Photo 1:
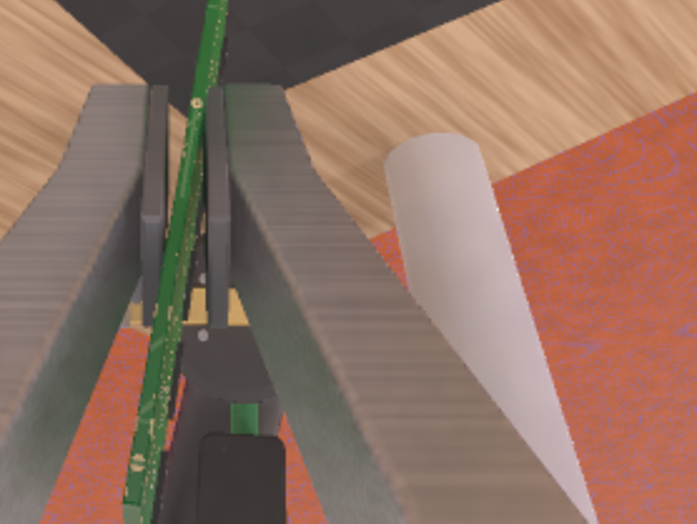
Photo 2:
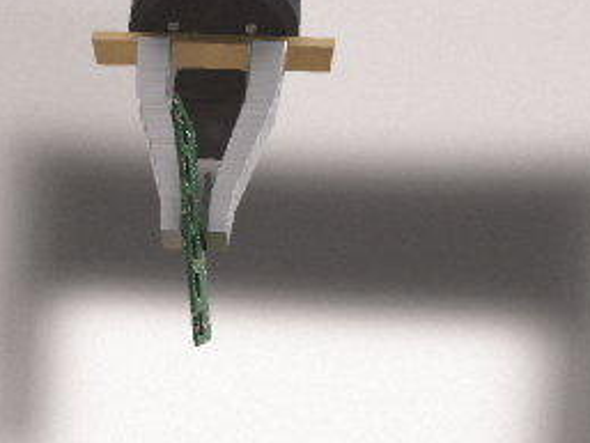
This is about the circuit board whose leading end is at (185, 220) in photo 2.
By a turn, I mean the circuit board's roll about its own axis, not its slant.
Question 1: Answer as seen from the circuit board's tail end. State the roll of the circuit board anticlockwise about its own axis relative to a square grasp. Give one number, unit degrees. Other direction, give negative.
-8

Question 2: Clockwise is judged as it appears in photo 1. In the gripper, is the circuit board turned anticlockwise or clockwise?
Clockwise
